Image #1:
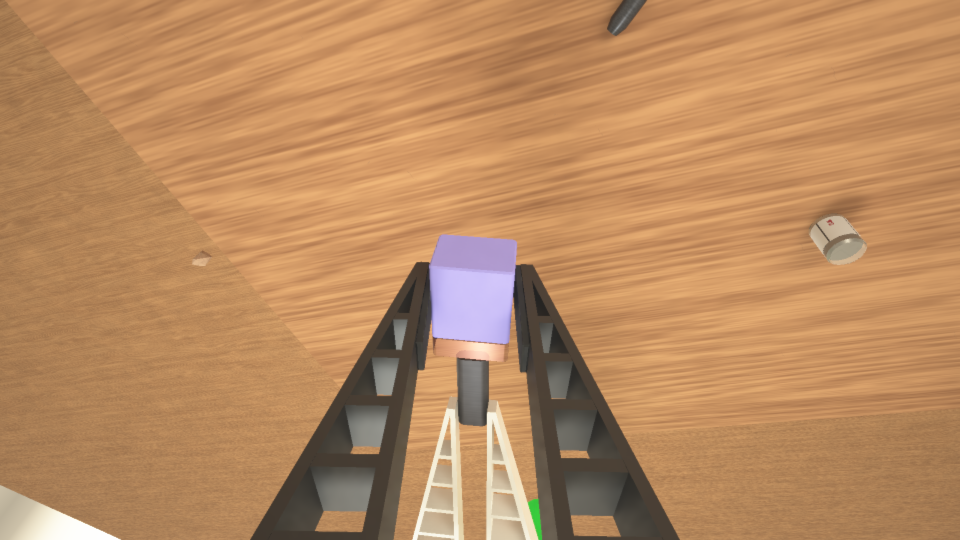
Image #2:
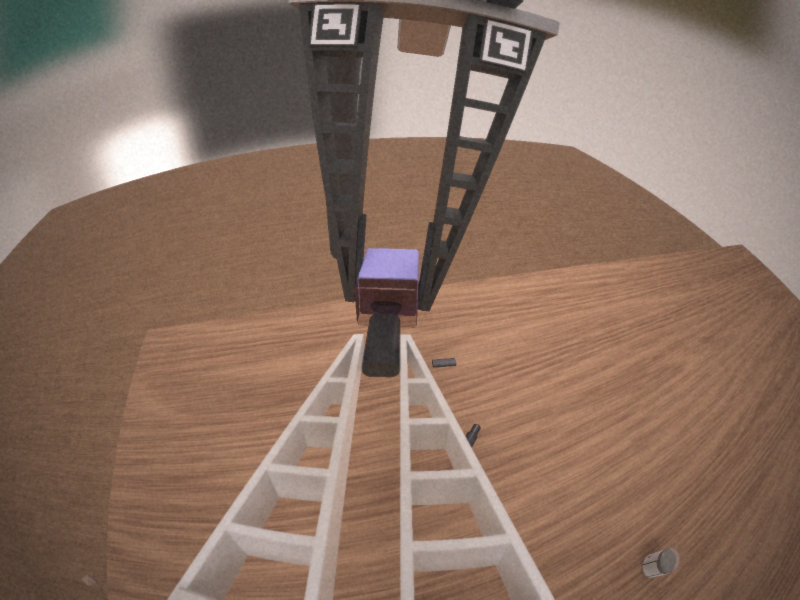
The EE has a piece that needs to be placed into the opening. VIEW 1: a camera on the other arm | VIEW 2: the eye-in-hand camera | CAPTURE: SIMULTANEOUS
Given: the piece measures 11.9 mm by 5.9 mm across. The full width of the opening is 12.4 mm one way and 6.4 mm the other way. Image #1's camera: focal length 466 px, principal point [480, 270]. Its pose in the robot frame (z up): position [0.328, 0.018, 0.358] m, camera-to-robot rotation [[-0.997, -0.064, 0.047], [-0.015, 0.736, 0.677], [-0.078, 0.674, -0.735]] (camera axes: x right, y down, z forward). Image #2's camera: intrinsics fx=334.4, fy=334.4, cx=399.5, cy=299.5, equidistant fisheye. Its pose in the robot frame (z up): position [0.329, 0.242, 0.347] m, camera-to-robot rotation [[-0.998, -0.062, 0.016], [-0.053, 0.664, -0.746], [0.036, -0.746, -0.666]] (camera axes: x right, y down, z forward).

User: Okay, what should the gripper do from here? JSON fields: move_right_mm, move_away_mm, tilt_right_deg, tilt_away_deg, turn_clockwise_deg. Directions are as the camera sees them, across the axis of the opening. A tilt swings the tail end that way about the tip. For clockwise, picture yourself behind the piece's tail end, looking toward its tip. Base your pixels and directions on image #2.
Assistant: {"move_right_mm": 0.0, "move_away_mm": -0.1, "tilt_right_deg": -2, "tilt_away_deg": 9, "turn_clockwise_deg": 1}
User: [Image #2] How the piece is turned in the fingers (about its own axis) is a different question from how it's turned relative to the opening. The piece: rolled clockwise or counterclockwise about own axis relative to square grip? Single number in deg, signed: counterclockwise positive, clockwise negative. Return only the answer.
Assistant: -0.4
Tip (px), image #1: [472, 355]
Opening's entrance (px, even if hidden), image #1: [473, 339]
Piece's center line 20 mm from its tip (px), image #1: [473, 399]
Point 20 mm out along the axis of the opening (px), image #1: [472, 379]
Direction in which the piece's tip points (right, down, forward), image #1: [0.00, -0.90, -0.44]
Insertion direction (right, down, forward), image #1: [0.03, -0.82, -0.57]
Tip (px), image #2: [384, 320]
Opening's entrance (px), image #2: [386, 308]
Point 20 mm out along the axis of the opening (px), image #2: [381, 341]
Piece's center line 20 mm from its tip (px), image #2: [382, 350]
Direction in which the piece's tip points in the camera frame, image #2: [0.00, -0.43, 0.90]
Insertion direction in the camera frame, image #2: [0.05, -0.56, 0.83]
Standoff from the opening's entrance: 8 mm
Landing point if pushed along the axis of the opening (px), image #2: [386, 308]
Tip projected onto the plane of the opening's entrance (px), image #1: [473, 339]
